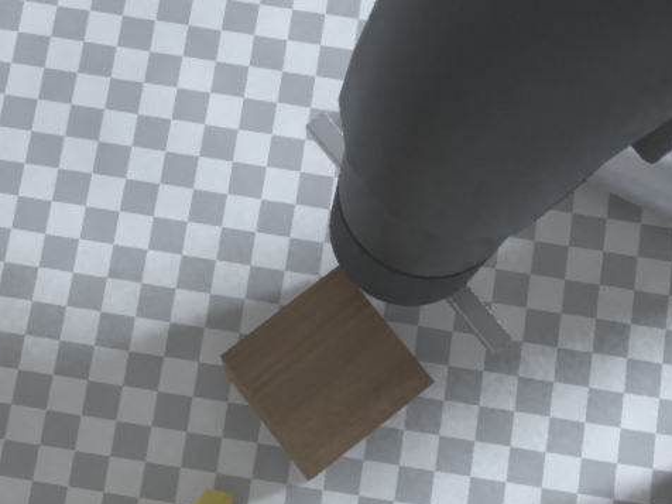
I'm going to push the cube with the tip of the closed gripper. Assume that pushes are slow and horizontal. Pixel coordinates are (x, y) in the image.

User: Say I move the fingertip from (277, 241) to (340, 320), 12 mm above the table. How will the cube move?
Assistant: It slides, and turns clockwise by about 20° (seen from above).
